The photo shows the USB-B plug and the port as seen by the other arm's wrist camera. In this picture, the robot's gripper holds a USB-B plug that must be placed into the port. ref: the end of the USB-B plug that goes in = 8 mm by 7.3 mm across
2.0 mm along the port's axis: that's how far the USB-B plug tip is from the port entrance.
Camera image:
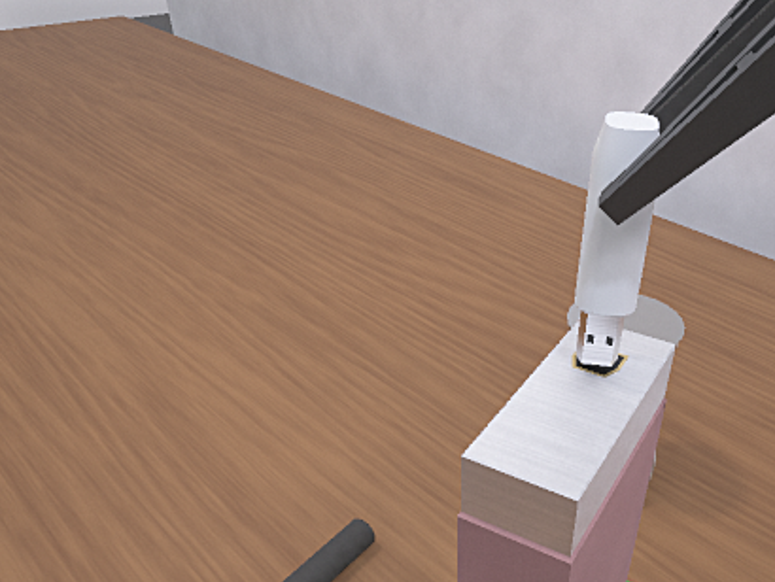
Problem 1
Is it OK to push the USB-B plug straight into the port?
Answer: Not yet. Twist the USB-B plug 20 deg clockwise, as seen from its back end. Move the USB-B plug 1.3 mm away from the viewer. Then slide it straight in.
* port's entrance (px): (597, 360)
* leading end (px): (596, 355)
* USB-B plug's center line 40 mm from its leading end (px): (628, 144)
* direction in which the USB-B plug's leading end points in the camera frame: [-0.05, 0.80, 0.60]
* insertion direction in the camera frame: [-0.03, 0.78, 0.62]
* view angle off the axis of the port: 56 deg
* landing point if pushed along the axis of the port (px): (595, 364)
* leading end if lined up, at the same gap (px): (598, 352)
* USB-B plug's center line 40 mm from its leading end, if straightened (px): (625, 146)
